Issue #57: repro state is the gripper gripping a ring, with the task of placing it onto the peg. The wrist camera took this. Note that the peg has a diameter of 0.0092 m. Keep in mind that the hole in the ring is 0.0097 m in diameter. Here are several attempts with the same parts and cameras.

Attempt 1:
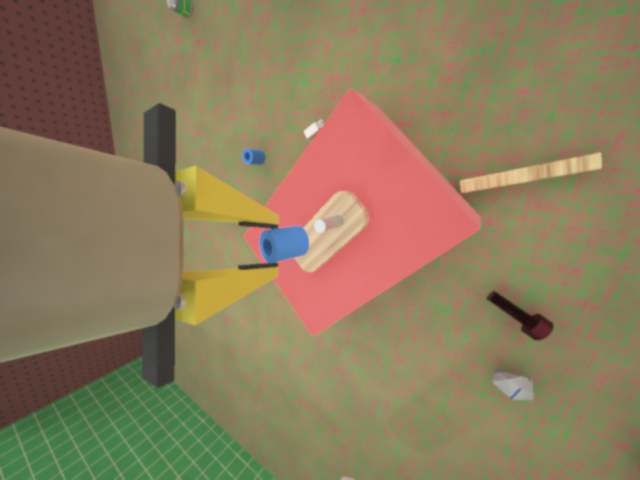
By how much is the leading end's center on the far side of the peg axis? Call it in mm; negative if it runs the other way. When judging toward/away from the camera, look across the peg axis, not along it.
-4.7

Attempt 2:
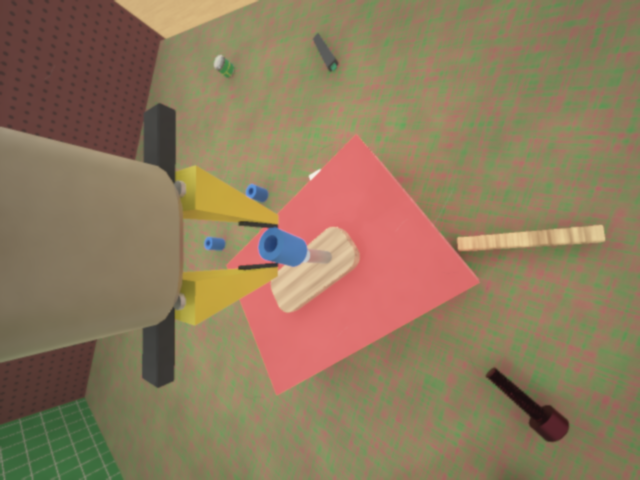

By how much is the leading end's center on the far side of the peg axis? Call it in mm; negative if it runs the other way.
-1.5

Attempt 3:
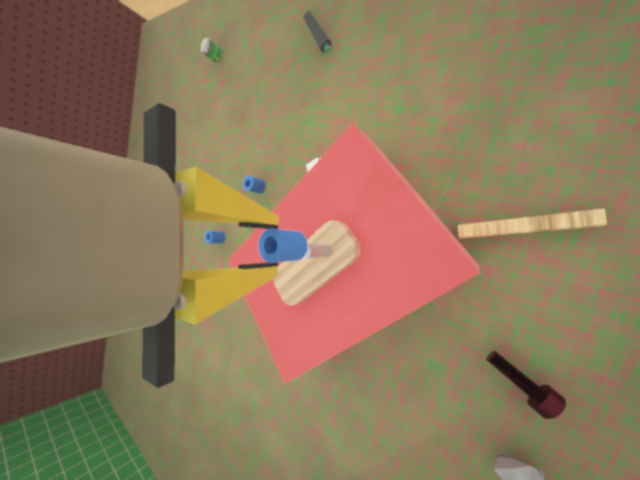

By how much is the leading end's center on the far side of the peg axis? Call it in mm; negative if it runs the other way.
-1.6

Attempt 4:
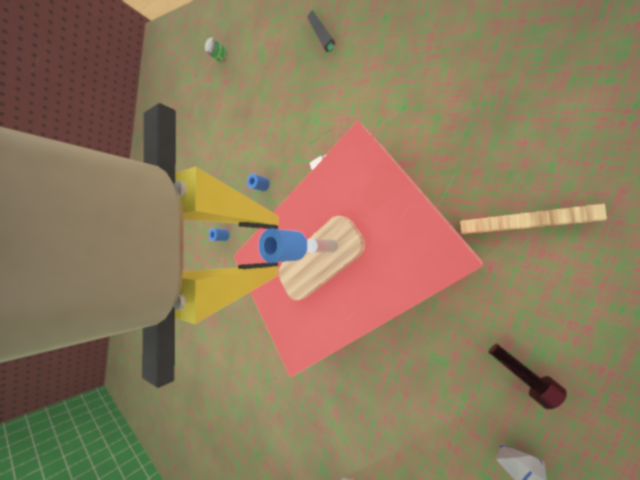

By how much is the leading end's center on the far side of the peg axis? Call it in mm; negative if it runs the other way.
0.0

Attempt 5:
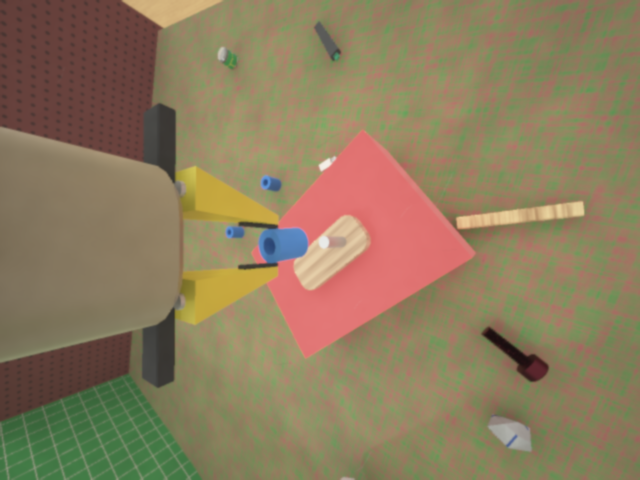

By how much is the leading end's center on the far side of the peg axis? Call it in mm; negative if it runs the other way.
-9.1

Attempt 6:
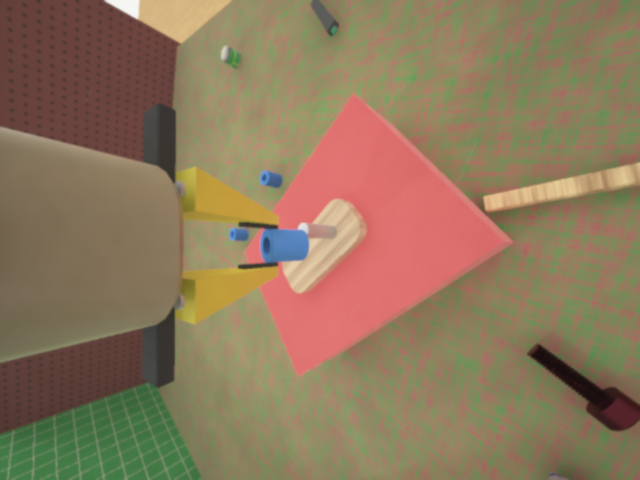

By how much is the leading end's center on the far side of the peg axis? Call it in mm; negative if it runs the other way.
-3.8

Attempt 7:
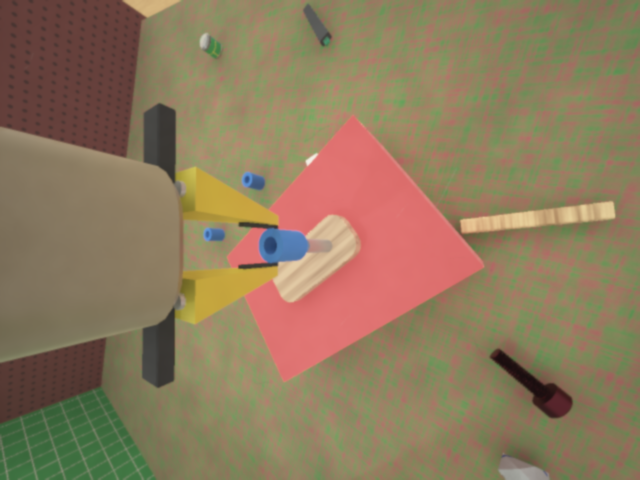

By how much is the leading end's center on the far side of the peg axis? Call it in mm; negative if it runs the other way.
0.1

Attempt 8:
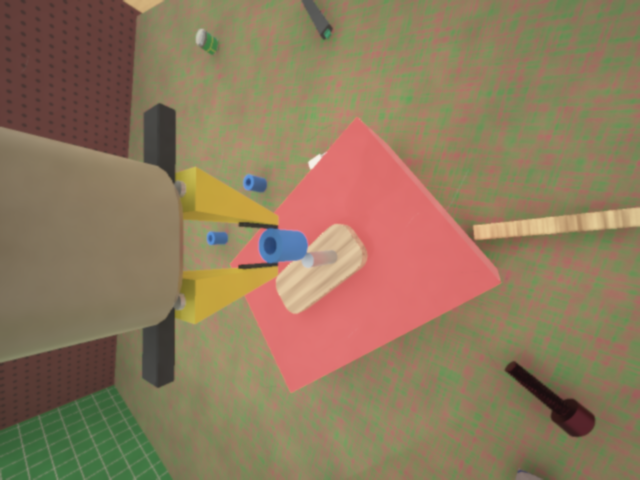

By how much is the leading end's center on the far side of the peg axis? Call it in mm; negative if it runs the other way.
5.2
